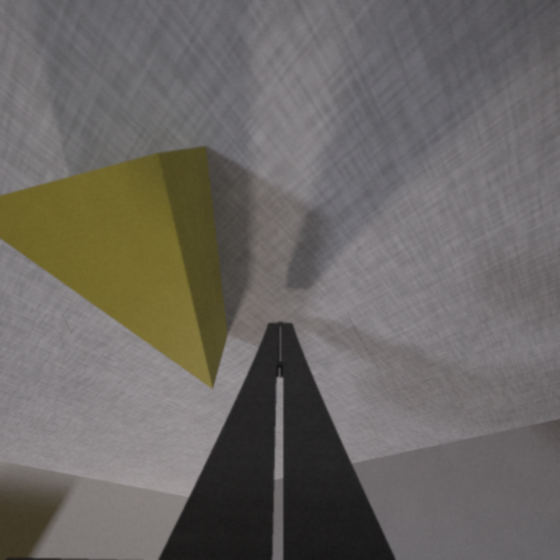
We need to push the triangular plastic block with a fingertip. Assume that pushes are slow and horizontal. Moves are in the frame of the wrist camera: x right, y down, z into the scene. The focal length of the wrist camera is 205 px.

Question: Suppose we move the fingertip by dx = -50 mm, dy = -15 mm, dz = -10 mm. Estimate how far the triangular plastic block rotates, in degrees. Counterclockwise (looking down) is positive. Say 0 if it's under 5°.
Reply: -30
